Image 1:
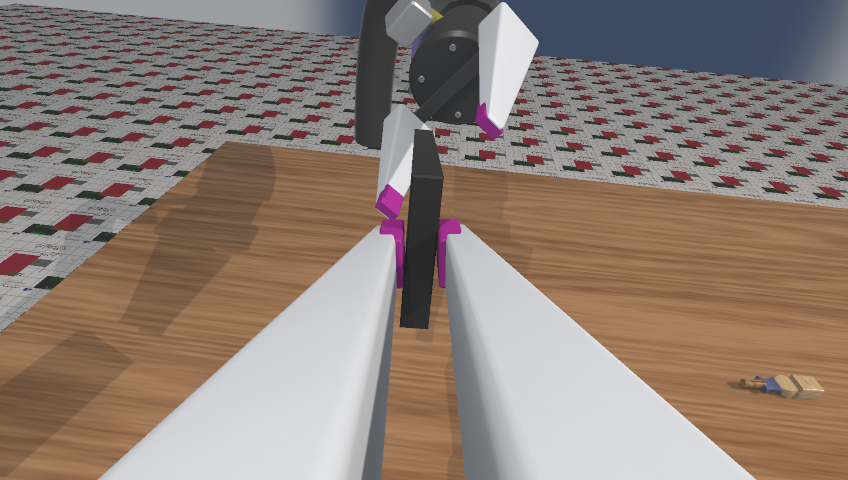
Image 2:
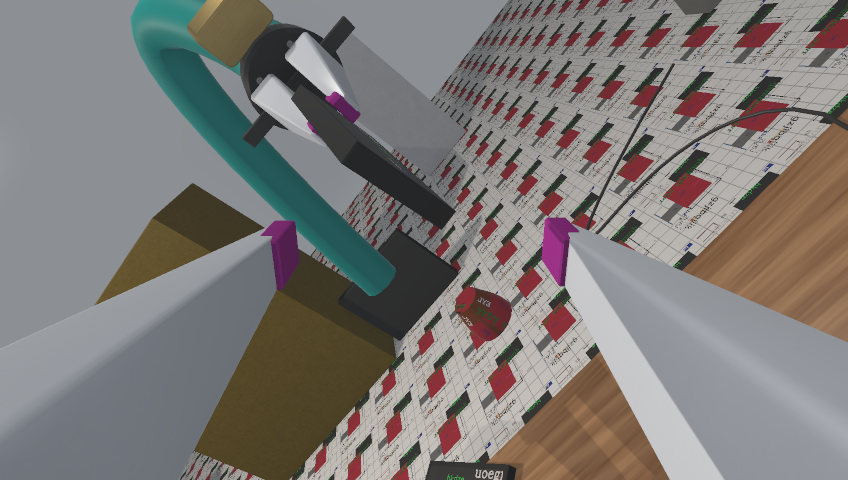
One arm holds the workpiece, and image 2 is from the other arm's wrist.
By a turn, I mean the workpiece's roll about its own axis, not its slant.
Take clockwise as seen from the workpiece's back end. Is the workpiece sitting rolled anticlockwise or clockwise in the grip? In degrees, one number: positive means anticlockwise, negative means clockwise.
-5
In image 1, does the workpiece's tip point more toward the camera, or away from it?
Away
